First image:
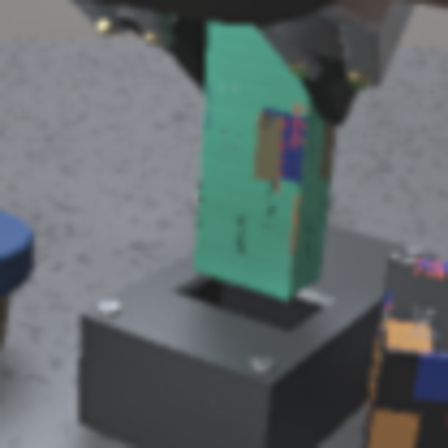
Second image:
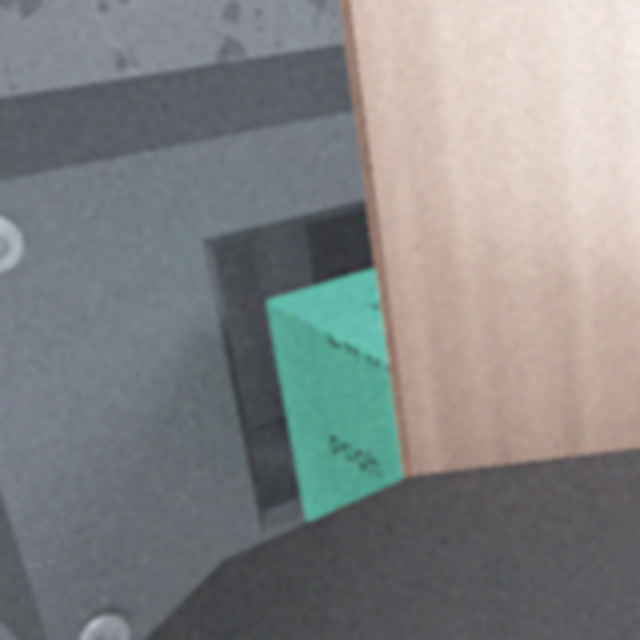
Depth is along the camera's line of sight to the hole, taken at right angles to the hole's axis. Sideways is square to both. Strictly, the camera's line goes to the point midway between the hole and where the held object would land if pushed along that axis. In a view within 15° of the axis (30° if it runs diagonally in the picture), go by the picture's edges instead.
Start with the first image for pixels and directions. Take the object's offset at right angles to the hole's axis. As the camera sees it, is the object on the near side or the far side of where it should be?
the near side
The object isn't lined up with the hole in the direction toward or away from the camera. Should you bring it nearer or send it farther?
Farther
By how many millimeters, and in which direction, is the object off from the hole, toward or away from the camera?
2.3 mm toward the camera
